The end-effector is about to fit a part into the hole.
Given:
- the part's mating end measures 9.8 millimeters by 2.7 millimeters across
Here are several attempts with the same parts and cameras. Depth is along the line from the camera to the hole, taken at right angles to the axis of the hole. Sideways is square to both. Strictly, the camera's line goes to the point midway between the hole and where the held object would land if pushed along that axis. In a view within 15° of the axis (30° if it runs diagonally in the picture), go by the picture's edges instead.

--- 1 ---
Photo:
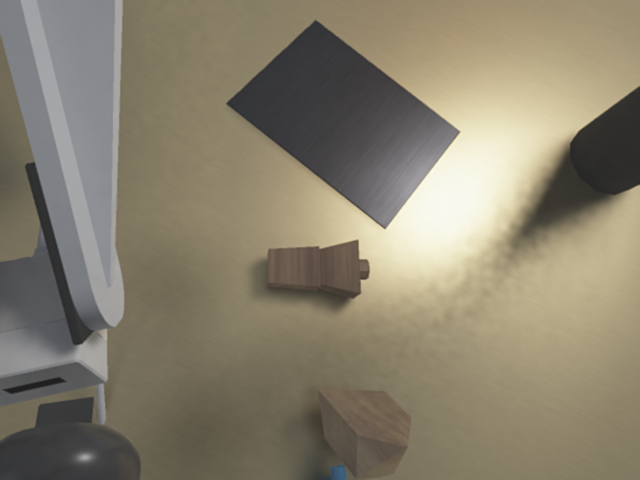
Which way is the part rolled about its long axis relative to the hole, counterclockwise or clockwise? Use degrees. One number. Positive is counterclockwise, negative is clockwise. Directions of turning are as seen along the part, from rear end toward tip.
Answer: -8

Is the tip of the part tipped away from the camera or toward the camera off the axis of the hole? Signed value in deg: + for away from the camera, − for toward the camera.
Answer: 6

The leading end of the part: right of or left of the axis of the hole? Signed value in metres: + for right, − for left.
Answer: 0.0059
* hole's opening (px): (35, 385)
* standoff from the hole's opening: 0.0050 m

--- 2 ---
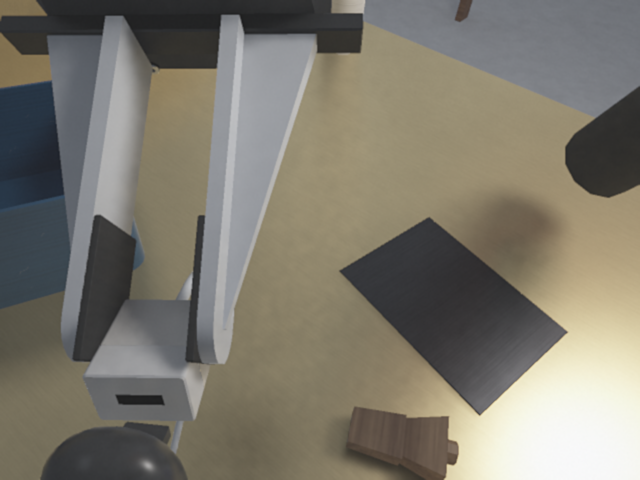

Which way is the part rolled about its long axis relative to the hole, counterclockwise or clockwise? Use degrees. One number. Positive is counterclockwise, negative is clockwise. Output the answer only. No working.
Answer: 0

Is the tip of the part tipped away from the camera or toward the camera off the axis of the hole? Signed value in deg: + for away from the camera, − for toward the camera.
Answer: 1

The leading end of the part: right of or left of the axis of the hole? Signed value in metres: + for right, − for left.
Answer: 0.0039

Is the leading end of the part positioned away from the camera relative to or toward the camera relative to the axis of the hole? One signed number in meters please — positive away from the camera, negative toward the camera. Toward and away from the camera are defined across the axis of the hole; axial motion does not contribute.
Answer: -0.0018
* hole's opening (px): (140, 399)
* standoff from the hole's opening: 0.0071 m

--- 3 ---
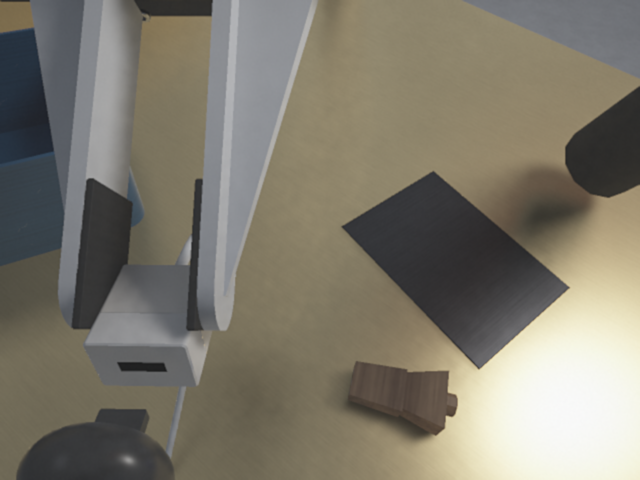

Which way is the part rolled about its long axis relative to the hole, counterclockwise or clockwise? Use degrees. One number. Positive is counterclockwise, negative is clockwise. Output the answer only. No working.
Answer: 0

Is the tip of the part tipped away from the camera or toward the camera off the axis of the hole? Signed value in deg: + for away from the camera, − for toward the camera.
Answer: 0

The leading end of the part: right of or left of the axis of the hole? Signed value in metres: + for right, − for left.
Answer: 0.0000

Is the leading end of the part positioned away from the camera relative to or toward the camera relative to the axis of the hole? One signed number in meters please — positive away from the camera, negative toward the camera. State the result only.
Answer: 0.0000
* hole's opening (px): (142, 367)
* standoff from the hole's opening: 0.0111 m

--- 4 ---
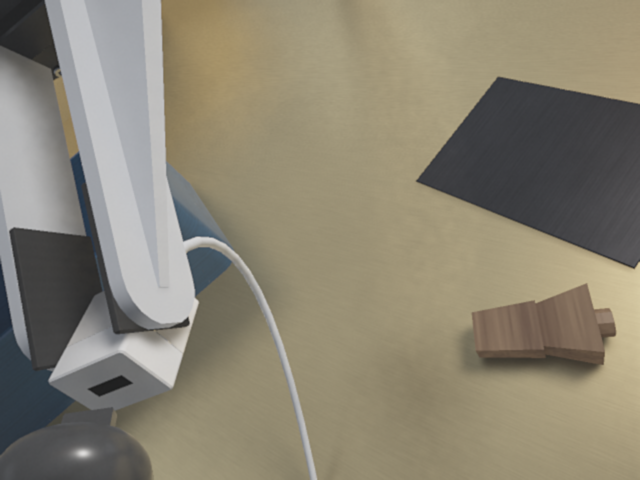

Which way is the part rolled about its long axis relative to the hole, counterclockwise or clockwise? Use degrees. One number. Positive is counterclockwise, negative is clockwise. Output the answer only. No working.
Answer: -30

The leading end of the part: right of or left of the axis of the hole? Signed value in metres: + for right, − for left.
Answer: -0.0013

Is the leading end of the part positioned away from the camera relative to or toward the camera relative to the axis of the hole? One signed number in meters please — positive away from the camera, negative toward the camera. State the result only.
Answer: 0.0010
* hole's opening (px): (110, 386)
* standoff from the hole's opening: 0.0063 m

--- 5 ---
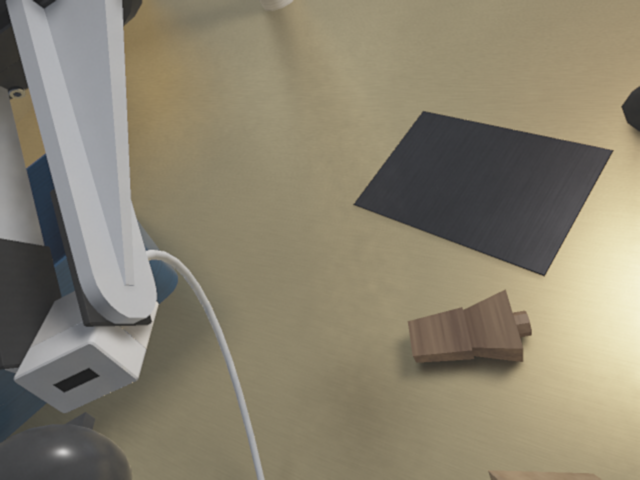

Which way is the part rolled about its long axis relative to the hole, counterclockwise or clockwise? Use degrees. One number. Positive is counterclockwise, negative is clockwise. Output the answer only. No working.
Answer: 2

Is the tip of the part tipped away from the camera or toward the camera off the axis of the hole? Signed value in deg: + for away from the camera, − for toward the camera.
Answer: 5

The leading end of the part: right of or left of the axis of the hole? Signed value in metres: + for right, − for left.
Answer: 0.0026

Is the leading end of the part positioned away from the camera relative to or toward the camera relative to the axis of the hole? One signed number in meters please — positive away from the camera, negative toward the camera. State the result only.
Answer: 0.0002
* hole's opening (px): (76, 380)
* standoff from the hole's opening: 0.0106 m

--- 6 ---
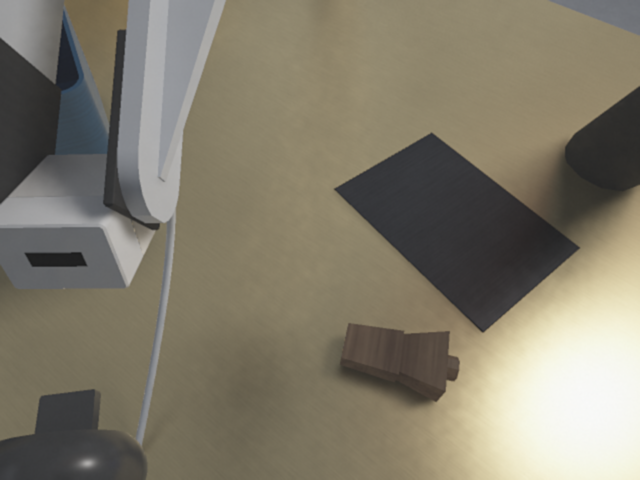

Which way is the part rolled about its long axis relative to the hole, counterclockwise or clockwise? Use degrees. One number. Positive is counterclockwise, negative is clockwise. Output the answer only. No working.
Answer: -1

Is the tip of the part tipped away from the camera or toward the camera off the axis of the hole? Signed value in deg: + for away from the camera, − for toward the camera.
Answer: -14

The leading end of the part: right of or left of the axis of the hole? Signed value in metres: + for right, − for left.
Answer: 0.0137

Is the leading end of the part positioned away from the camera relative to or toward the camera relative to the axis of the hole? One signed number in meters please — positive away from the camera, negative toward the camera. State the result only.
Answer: 0.0134
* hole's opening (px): (56, 259)
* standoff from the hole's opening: 0.0155 m

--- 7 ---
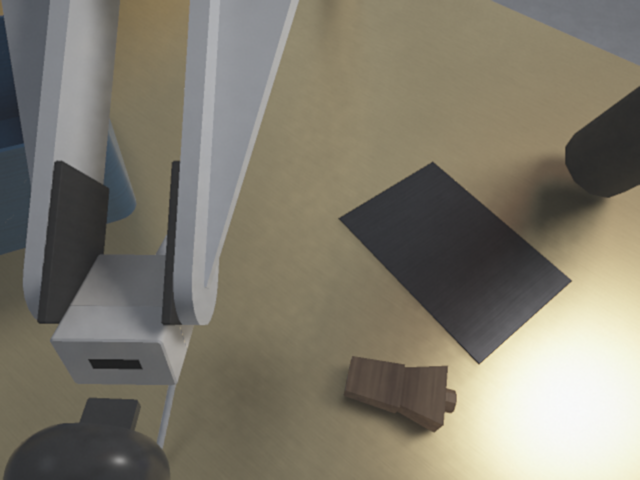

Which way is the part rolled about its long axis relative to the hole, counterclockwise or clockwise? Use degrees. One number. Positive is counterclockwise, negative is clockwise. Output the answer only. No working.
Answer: -4

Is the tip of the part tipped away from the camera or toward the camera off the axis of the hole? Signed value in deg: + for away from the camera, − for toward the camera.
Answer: -8

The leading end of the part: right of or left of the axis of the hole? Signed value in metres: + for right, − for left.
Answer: 0.0026

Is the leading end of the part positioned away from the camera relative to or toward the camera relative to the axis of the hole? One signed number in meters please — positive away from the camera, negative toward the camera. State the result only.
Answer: 0.0001
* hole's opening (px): (115, 364)
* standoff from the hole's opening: 0.0076 m

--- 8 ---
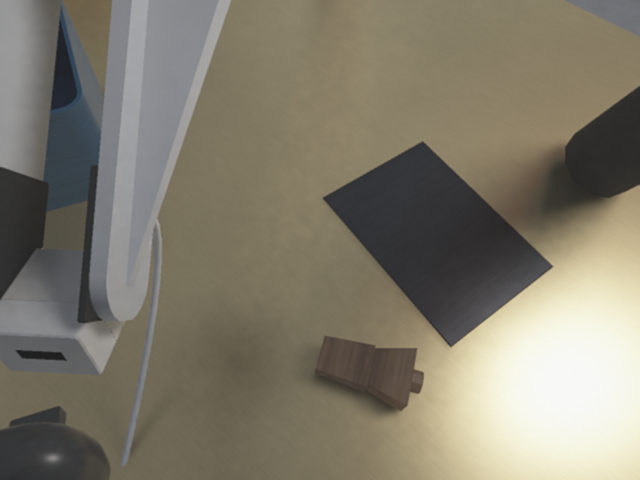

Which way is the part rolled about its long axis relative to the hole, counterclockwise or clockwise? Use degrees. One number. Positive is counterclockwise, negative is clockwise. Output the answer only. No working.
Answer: 5

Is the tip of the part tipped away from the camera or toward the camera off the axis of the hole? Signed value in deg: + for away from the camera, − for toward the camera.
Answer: 14

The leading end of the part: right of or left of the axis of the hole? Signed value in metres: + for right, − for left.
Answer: 0.0053
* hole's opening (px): (41, 355)
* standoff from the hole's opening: 0.0134 m
